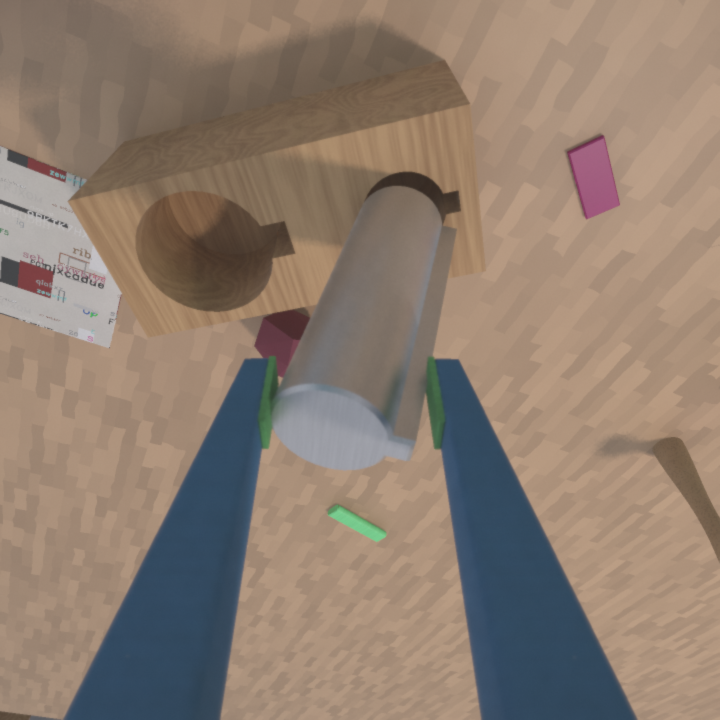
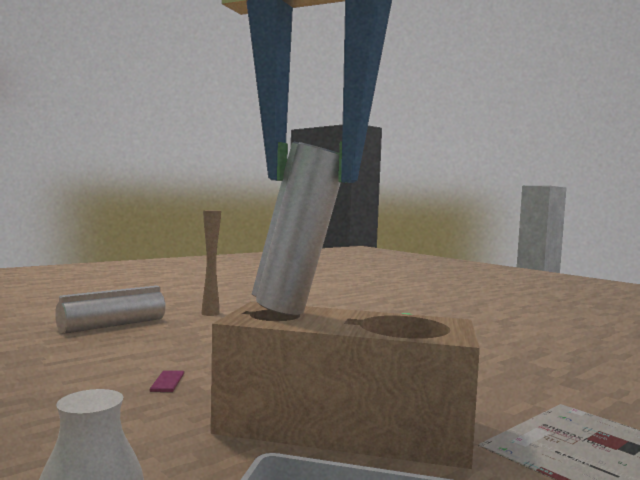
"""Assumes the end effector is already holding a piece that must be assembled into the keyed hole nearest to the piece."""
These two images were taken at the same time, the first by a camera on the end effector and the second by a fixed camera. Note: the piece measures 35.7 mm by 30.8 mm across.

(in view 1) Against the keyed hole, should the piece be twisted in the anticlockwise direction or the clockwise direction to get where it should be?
anticlockwise

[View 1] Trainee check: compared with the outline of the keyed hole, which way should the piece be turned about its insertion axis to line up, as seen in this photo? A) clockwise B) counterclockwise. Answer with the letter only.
B

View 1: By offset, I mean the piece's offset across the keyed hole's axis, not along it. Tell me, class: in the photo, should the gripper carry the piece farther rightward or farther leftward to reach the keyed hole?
It should carry it farther rightward.

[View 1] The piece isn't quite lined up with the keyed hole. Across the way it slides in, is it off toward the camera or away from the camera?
away

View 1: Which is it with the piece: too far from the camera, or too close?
Too far from the camera, 1.8 mm.

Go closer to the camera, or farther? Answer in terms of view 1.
Closer.

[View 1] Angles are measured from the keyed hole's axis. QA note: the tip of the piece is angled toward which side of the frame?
Right
